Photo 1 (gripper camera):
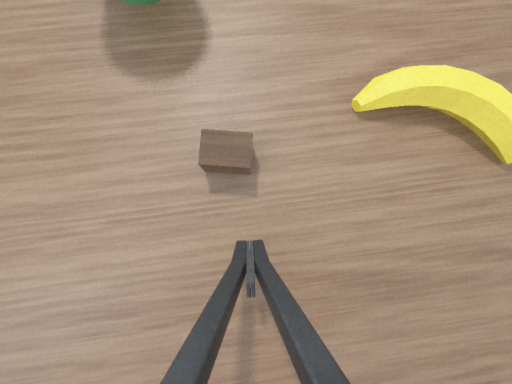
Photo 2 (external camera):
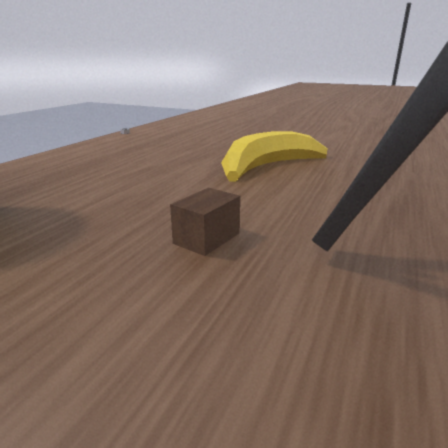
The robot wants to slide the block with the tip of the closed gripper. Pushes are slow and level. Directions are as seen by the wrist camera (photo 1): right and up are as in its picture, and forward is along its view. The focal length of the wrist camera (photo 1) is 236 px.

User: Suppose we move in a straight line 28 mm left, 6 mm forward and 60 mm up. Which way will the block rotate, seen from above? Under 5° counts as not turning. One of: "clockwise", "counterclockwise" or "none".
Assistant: clockwise

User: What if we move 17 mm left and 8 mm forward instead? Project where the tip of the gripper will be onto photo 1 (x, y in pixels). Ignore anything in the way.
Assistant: (223, 243)
